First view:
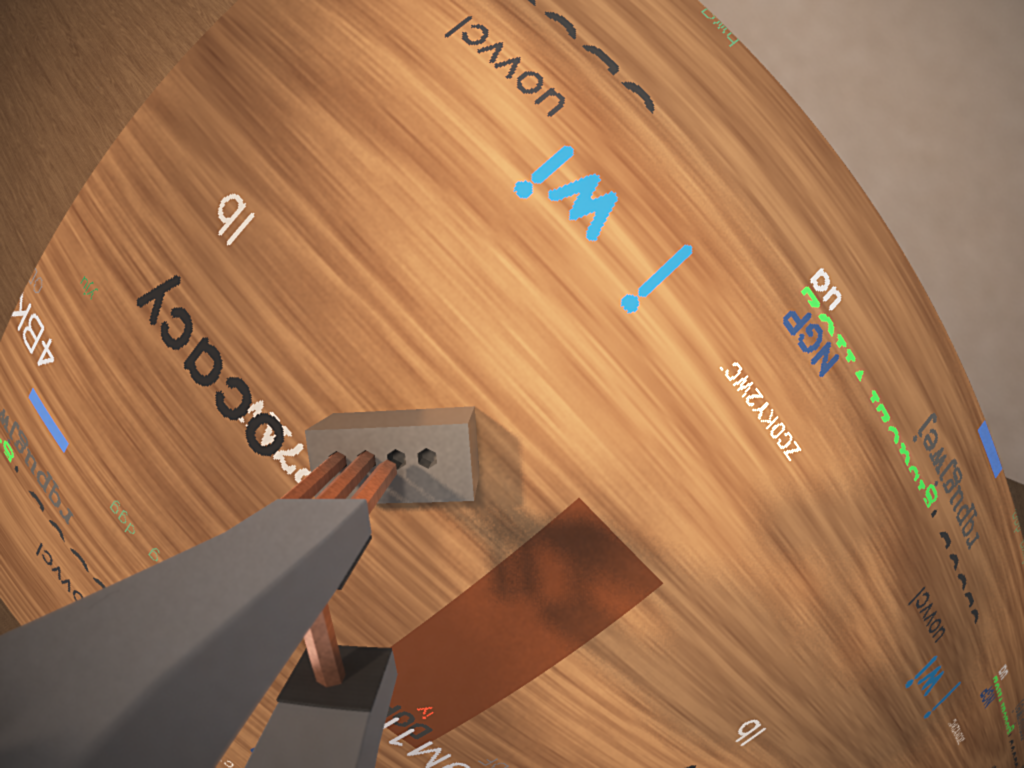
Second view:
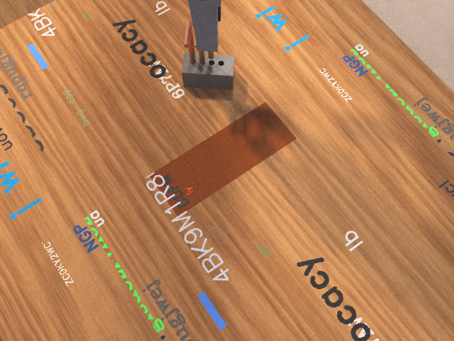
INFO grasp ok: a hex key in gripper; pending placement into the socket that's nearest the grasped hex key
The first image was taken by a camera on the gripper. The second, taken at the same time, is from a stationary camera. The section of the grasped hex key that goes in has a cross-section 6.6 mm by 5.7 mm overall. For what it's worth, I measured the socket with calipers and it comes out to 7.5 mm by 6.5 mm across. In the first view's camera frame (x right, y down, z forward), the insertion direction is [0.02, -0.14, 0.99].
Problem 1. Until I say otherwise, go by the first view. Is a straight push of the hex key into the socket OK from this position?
Yes. It's lined up and straight, so slide it straight in.
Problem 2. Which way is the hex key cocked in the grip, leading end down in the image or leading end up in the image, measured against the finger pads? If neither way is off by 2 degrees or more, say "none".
none
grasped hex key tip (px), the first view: (388, 468)
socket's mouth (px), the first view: (396, 459)
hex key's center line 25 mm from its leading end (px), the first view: (367, 495)
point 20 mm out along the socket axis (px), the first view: (382, 478)
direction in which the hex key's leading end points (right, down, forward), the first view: [0.02, -0.14, 0.99]
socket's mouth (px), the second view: (211, 62)
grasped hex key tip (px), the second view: (211, 57)
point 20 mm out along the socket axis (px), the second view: (211, 52)
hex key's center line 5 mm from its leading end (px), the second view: (210, 54)
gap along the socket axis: 0.0106 m
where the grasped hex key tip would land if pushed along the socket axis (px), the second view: (211, 62)
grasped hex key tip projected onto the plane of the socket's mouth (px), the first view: (395, 459)
